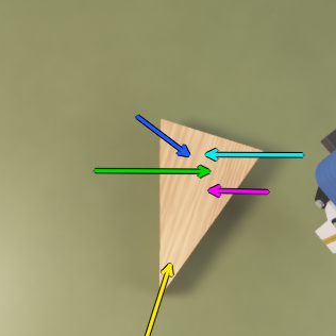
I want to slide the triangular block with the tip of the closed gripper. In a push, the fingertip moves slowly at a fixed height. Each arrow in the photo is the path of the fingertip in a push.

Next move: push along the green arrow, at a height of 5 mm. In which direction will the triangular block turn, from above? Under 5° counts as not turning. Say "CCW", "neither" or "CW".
CW
